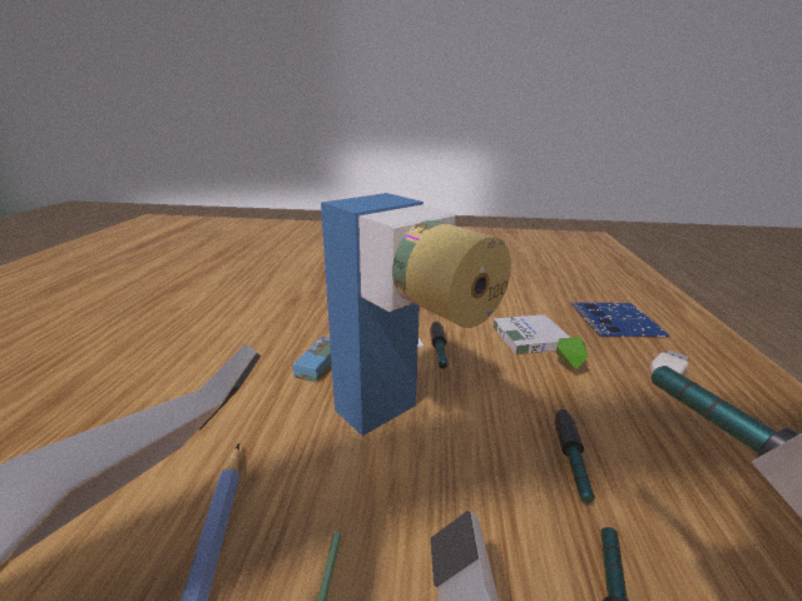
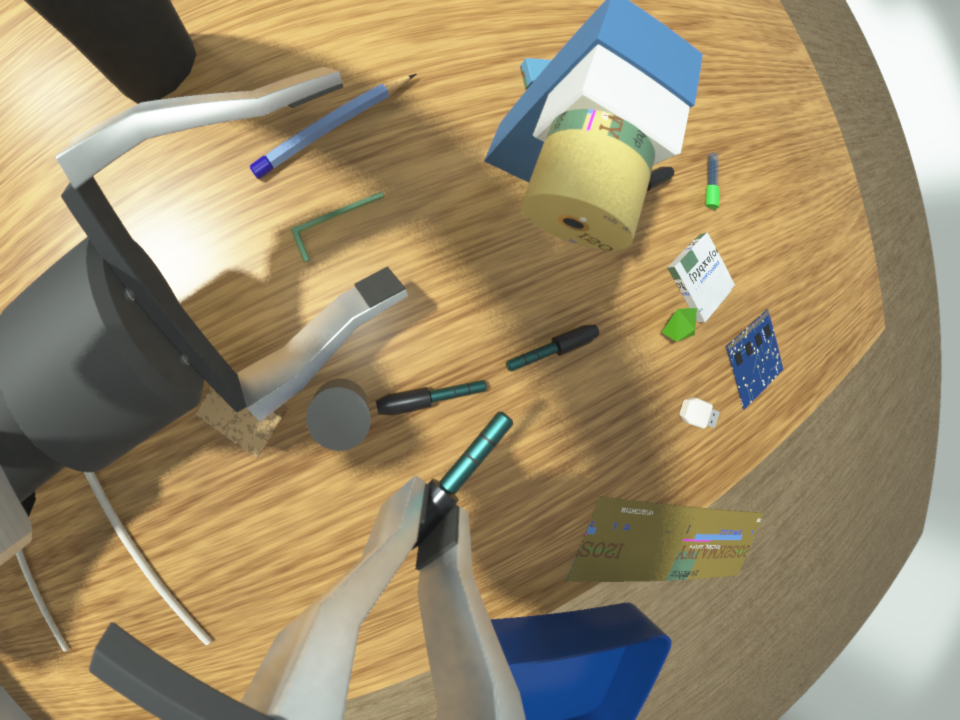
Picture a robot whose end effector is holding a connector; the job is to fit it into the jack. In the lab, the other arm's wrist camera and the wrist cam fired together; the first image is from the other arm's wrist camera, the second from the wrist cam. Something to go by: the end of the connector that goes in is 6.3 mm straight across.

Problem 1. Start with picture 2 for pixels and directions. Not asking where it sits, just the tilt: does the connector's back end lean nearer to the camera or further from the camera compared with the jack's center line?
nearer
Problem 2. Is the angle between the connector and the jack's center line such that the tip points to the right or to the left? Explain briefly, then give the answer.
Tip at (507, 415)
30 mm back along its center line: (445, 489)
If it were straight, that would be at (473, 502)
The difference has a component of 30.8 px to the left
At about 3.18 px/mm, that's 30.8 / 3.18 = 9.7 mm
Its back end leans asin(9.7 / 30) = 19° that way, so its tip points to the right
Answer: right
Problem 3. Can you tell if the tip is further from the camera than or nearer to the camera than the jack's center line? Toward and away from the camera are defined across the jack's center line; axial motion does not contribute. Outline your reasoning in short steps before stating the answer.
Picture 2: tip at (507, 415), jack at (573, 223)
Picture 1: tip at (657, 373), jack at (480, 285)
Let g be the gap along the axis, d the offset away from picture 2's camera, and s the offset to the right in picture 2
s ≈ 0.6 mm
In picture 2 it looks 60.7 mm out along the axis: 0.93 g + 0.37 d = 60.7
In picture 1 it looks 5.0 mm across the axis (down is positive): 0.64 d - 0.77 s = 5.0
Solving: g = 61.9 mm, d = 8.5 mm
Answer: further
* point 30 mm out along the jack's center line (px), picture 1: (553, 313)
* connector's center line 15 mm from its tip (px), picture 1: (708, 405)
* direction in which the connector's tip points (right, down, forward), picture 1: [-0.35, -0.40, 0.85]
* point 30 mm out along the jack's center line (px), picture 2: (542, 314)
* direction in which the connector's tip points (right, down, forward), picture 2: [0.64, -0.76, 0.10]
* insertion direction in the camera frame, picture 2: [0.34, -0.94, 0.01]
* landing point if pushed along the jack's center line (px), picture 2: (572, 233)
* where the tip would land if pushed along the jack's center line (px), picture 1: (484, 301)
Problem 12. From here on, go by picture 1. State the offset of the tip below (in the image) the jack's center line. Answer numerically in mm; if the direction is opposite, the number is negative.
+4.9
